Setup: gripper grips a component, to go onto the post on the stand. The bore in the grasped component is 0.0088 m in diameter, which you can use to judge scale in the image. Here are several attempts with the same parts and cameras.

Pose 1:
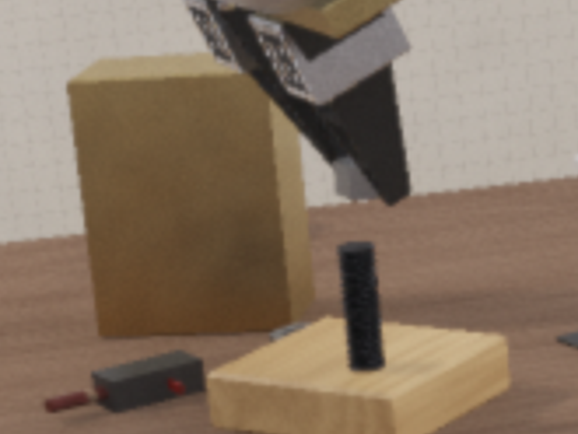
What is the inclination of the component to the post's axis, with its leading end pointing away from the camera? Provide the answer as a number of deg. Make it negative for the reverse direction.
-0.8
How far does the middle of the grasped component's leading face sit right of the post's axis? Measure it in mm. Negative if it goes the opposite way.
4.2
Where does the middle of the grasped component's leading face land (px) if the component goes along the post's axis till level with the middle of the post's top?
(376, 241)

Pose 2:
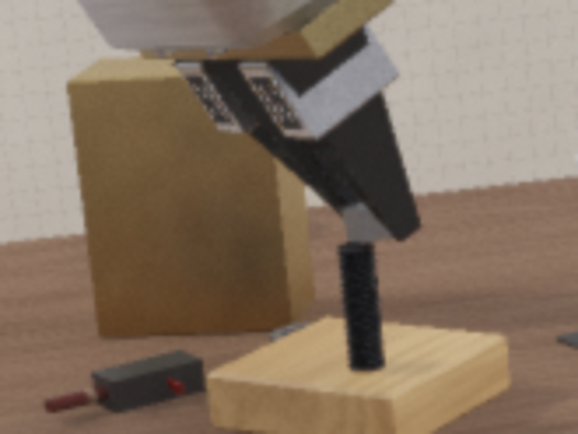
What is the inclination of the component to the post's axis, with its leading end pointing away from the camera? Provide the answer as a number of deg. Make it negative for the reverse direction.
-5.6
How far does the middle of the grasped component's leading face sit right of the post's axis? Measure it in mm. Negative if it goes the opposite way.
5.9
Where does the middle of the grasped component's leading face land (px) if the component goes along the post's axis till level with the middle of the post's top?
(384, 240)

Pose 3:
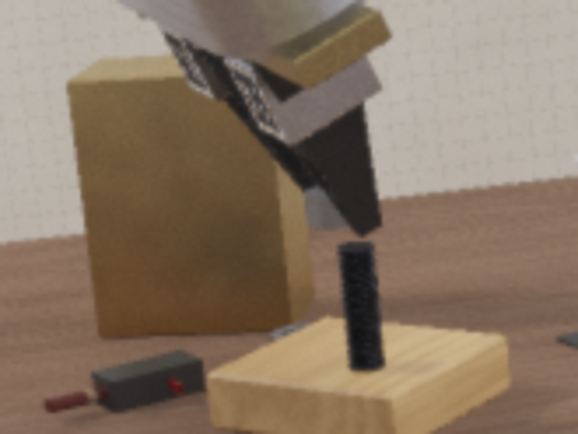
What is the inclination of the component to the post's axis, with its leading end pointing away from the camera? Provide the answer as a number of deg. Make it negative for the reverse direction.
0.0
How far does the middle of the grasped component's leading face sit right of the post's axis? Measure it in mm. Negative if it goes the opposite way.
-2.0
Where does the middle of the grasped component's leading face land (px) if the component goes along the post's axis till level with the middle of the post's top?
(345, 242)

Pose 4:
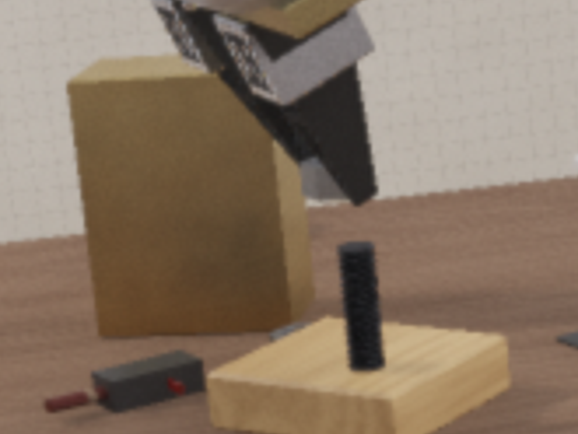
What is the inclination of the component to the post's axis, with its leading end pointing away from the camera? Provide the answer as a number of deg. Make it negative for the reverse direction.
0.0
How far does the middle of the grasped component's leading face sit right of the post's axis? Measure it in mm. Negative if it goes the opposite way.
-2.3
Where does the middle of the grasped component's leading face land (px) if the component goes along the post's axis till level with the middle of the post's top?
(343, 244)

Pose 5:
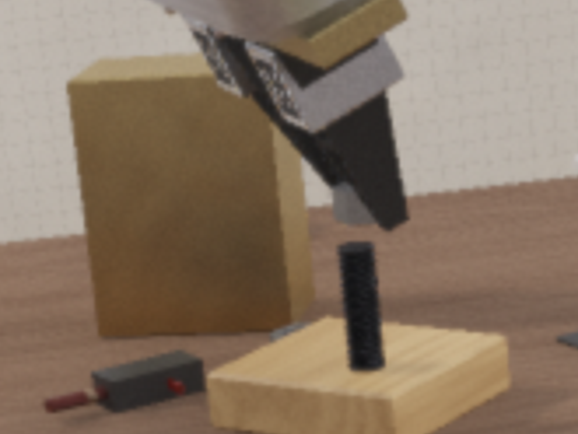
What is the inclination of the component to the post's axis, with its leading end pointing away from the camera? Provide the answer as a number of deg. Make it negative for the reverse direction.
-2.0
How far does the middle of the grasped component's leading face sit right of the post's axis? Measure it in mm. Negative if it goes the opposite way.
3.5
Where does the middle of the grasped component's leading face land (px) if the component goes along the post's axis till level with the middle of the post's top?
(372, 242)

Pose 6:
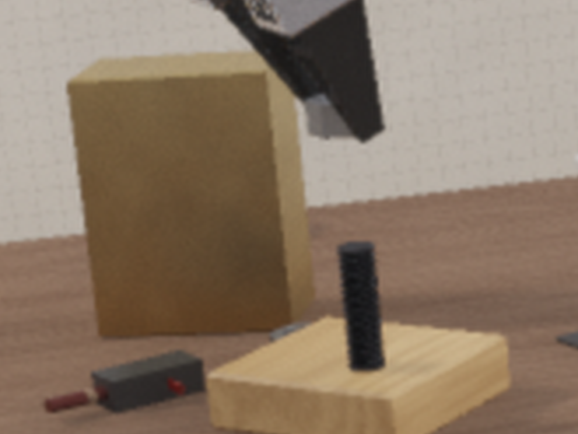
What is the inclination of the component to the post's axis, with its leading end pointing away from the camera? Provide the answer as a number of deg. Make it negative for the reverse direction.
0.0
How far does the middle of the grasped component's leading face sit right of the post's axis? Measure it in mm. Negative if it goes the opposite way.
0.0
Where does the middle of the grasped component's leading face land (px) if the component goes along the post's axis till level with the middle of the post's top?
(355, 245)

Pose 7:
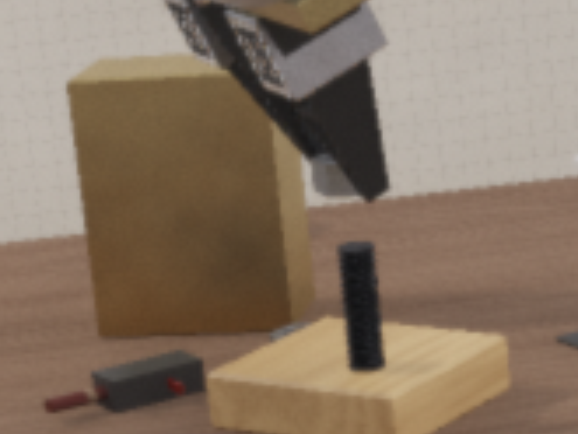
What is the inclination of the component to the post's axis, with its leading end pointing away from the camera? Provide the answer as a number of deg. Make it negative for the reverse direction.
0.4
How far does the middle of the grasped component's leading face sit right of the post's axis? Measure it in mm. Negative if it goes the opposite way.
0.0
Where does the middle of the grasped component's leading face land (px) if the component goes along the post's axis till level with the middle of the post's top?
(355, 245)

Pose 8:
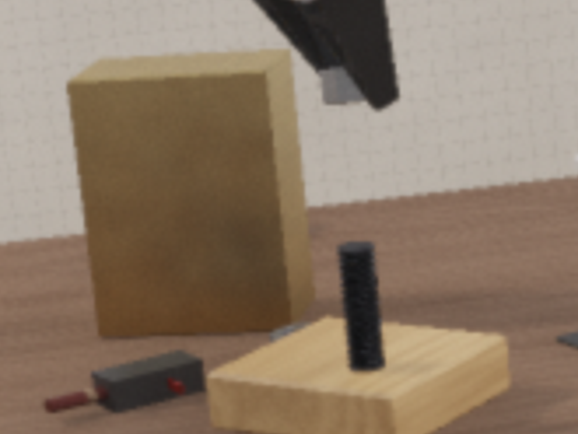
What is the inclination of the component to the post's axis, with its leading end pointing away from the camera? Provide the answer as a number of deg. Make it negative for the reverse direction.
-8.0
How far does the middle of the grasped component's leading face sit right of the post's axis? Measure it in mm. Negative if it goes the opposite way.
3.7
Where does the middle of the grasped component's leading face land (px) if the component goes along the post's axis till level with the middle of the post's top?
(373, 243)
